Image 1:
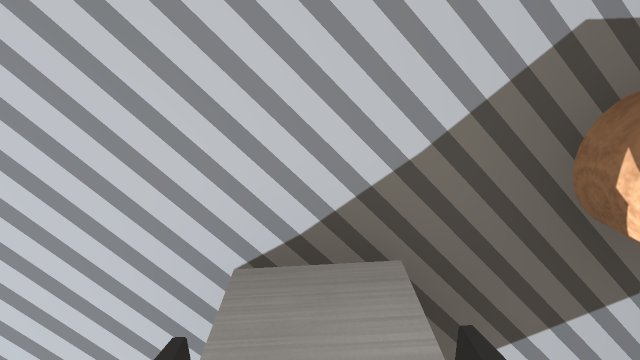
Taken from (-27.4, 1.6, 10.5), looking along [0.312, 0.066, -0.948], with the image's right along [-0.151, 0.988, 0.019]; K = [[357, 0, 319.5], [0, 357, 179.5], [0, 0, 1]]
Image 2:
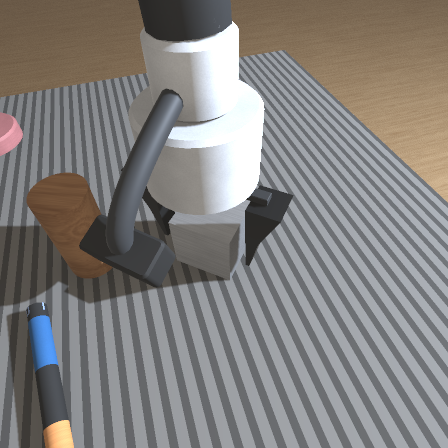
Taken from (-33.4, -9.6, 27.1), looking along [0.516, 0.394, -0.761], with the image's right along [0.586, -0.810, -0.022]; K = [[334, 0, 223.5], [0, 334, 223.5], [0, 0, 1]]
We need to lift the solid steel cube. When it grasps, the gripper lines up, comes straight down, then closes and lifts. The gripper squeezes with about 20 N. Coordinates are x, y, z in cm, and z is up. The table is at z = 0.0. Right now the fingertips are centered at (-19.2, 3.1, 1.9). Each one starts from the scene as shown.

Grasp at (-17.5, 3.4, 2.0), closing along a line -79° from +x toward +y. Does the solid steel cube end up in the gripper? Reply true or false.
true

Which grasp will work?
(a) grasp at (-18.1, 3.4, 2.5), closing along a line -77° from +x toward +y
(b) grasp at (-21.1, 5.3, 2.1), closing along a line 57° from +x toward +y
(a)

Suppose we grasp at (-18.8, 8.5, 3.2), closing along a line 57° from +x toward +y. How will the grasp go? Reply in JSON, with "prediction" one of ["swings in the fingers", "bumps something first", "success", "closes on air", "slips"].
{"prediction": "bumps something first"}

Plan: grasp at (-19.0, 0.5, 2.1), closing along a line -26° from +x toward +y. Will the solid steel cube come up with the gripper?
No

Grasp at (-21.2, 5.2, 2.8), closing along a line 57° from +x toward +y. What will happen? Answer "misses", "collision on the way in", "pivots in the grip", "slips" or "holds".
slips

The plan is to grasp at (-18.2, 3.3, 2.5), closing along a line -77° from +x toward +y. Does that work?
Yes

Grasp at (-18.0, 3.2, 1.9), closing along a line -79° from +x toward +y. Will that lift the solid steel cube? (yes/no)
yes

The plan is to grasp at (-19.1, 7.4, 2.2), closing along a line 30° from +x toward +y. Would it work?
No

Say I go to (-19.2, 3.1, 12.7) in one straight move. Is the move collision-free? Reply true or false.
true

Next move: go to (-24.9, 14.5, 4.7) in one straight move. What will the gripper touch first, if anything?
The solid steel cube
